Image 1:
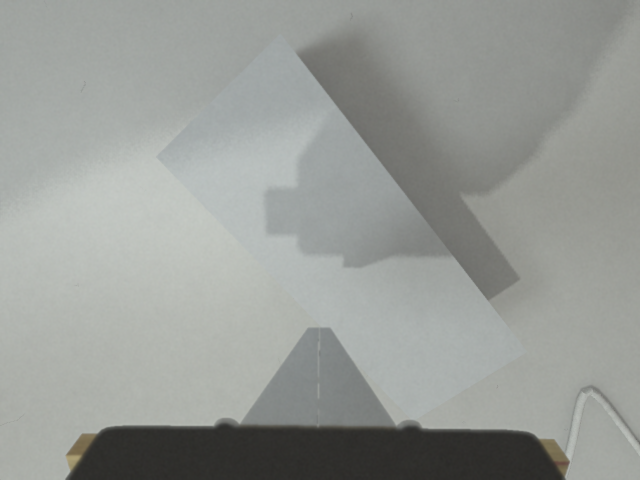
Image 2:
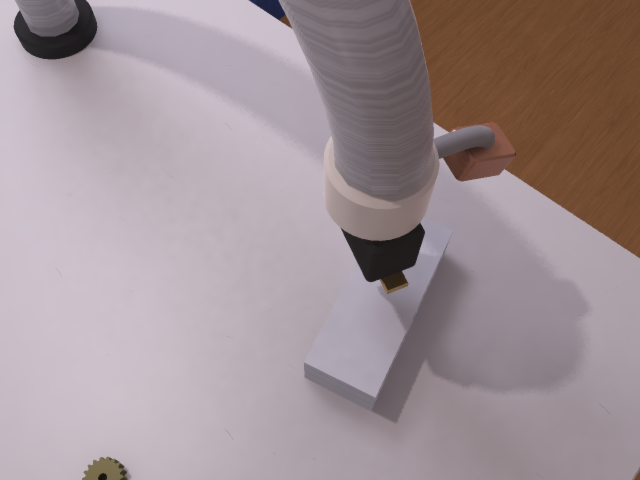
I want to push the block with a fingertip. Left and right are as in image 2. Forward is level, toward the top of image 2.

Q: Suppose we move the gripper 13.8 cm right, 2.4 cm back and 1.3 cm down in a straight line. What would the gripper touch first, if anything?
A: Nothing
